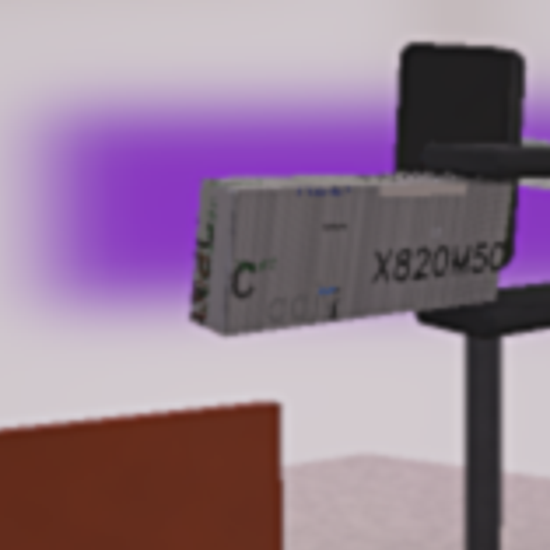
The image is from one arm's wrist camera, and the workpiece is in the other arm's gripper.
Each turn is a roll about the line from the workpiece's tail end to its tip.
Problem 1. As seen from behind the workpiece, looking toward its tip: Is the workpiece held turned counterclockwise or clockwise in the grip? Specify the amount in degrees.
6.6° counterclockwise
